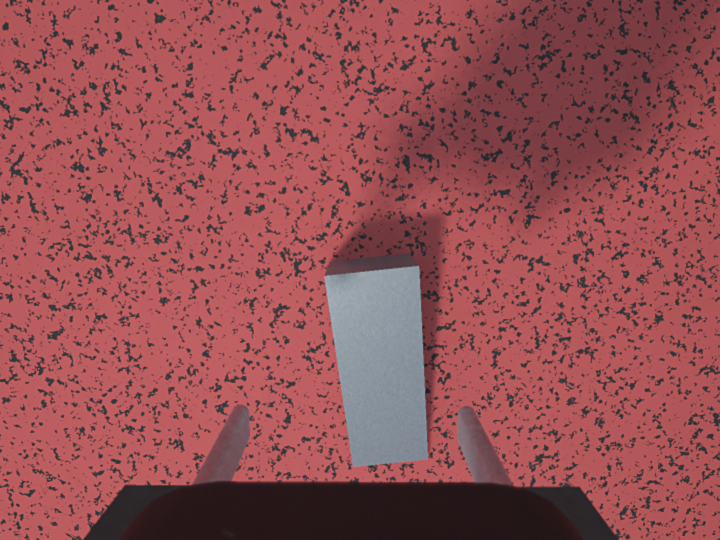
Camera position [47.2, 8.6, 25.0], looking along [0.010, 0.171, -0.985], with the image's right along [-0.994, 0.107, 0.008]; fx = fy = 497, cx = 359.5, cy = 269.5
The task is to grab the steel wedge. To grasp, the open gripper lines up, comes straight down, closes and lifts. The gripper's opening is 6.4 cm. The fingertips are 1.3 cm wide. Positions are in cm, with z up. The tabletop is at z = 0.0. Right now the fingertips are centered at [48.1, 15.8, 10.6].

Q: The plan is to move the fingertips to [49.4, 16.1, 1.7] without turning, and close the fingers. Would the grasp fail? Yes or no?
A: Yes

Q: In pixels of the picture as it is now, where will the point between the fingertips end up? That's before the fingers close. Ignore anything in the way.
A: [328, 343]

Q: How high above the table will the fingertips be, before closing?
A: 1.7 cm

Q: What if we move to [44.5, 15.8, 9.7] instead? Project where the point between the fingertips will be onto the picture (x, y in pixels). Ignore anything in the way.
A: [462, 398]

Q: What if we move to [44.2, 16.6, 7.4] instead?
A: [460, 391]

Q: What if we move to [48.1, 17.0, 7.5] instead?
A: [357, 413]

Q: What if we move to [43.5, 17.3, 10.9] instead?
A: [506, 456]

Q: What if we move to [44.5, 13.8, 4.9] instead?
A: [434, 302]

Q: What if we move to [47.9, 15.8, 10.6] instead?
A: [359, 422]
